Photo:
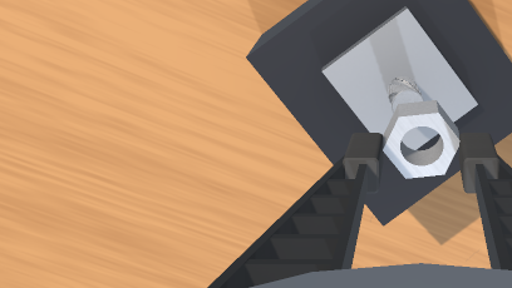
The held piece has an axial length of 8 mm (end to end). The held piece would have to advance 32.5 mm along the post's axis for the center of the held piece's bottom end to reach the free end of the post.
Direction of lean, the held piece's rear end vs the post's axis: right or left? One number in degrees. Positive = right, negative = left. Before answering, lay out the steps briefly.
Leading end at (420, 131)
10 mm back along its center line: (422, 149)
If it were straight, that would be at (424, 143)
The difference has a component of 2.6 px left
At about 4.28 px/mm, that's 2.6 / 4.28 = 0.6 mm
Its rear end leans asin(0.6 / 10) = 3° that way, so its leading end points right
Final answer: -3
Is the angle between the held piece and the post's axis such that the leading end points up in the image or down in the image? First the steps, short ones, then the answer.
Leading end at (420, 131)
10 mm back along its center line: (422, 149)
If it were straight, that would be at (424, 143)
The difference has a component of 5.5 px down in the image
At about 4.12 px/mm, that's 5.5 / 4.12 = 1.3 mm
Its rear end leans asin(1.3 / 10) = 7° that way, so its leading end points up in the image
Final answer: up
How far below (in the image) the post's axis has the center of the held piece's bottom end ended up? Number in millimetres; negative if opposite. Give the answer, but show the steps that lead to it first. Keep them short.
Leading end at (420, 131), post at (408, 105)
Gap along the axis ≈ 32.5 mm
Pushed straight on, it lands at (408, 100)
Its miss has a component of 5.2 px up in the image
Scale that way ≈ 3.36 px/mm
Offset = 5.2 / 3.36 = 1.5 mm
Final answer: -1.5
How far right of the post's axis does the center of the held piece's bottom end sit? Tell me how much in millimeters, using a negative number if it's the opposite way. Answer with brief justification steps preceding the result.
Leading end at (420, 131), post at (408, 105)
Gap along the axis ≈ 32.5 mm
Pushed straight on, it lands at (408, 100)
Its miss has a component of 0.4 px left
Scale that way ≈ 3.45 px/mm
Offset = 0.4 / 3.45 = 0.1 mm
Final answer: -0.1
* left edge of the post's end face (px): (391, 106)
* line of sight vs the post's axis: 15°
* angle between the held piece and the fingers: 9°
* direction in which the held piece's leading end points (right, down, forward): [-0.05, -0.33, 0.94]
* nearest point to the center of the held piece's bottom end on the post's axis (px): (420, 137)
